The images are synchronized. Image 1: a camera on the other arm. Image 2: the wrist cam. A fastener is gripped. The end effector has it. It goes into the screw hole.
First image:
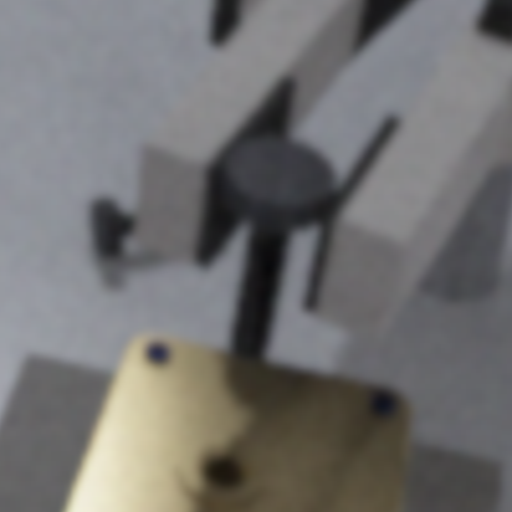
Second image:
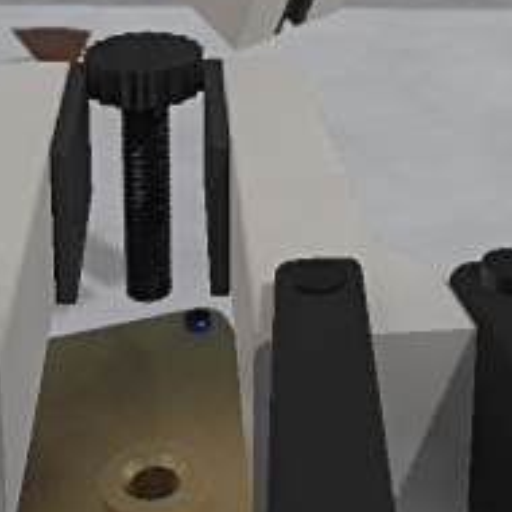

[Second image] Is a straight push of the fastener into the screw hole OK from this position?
Yes. It's lined up and straight, so push it straight in.
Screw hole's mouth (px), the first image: (224,466)
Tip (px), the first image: (248,347)
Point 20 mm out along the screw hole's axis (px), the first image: (242,380)
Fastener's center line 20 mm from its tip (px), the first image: (268,241)
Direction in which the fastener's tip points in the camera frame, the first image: [-0.01, 0.74, 0.67]
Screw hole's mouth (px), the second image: (153,476)
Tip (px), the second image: (148,291)
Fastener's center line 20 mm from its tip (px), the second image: (145,143)
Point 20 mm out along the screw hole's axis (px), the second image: (150,341)
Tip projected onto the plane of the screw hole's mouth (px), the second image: (154,475)
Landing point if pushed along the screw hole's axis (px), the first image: (223,467)
